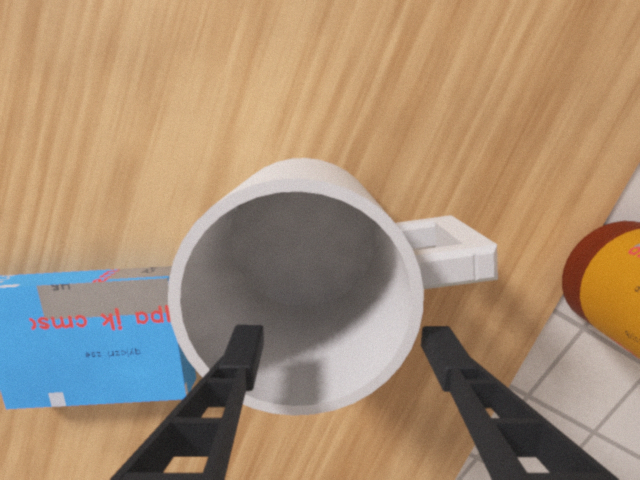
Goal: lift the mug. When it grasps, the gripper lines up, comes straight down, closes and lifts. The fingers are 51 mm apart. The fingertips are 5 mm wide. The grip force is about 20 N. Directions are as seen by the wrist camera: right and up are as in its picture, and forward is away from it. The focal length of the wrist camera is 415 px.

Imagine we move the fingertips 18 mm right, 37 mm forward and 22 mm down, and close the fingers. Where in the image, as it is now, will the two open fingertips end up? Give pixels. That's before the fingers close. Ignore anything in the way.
[318, 368] and [441, 368]

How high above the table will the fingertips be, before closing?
40 mm

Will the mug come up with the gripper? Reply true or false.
false
